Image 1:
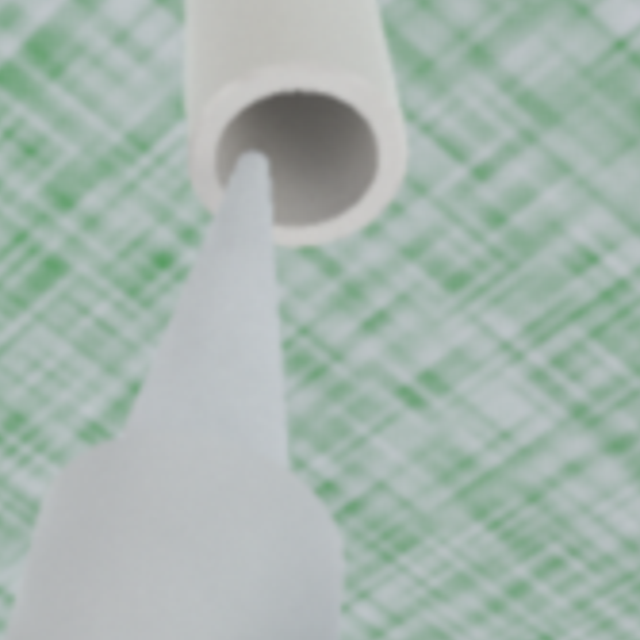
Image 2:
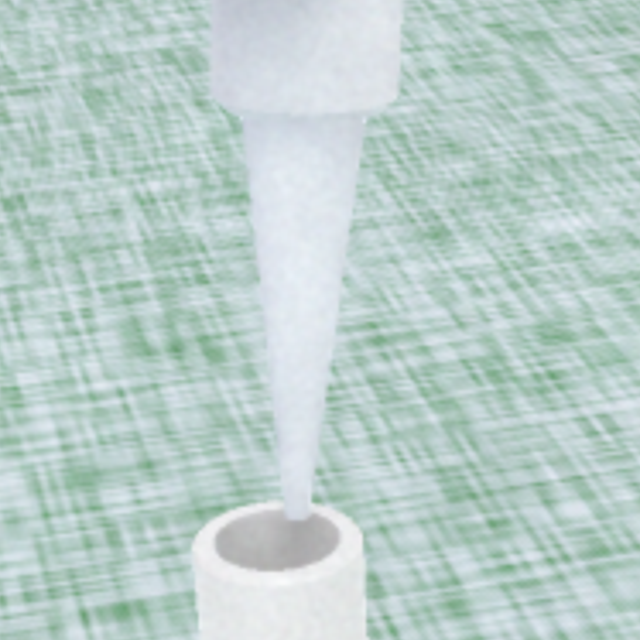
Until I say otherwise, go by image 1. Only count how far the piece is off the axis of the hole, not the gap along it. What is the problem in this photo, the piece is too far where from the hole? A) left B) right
A
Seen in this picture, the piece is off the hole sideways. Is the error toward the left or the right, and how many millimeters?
Toward the left, 3.0 mm
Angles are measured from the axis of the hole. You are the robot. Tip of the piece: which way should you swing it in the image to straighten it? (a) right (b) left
b
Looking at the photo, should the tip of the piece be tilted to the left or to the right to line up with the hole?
To the left.
